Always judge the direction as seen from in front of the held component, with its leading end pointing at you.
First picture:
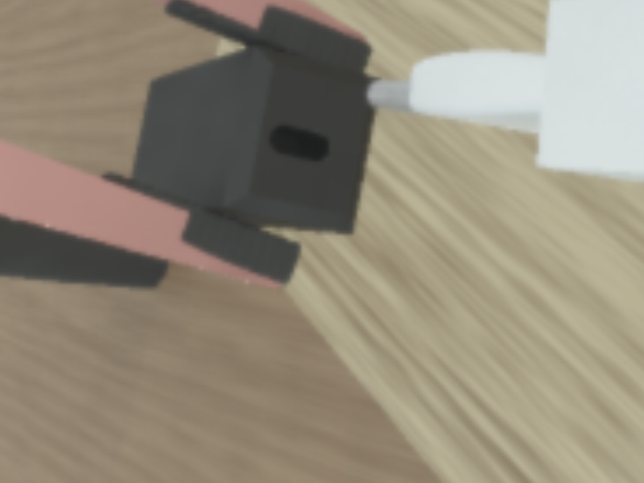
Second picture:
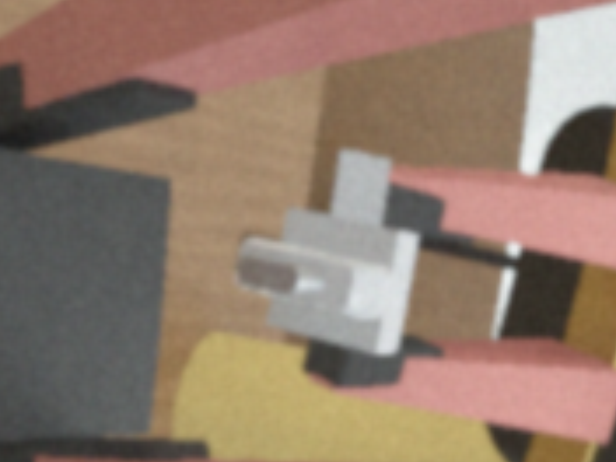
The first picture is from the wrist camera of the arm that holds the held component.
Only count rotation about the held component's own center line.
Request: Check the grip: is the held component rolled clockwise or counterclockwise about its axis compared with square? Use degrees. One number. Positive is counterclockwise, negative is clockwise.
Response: 5
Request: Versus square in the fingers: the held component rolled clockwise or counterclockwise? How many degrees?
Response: 5 degrees counterclockwise
